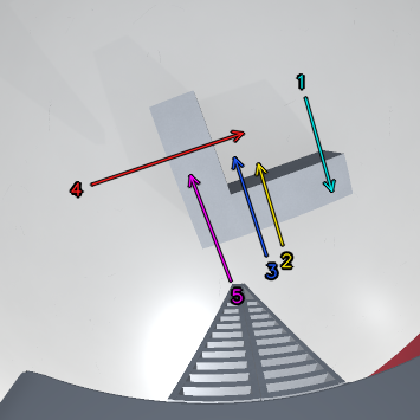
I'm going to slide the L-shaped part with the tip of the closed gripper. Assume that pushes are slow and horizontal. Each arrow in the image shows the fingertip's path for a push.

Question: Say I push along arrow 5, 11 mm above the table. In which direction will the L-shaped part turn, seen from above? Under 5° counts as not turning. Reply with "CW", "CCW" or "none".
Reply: CW
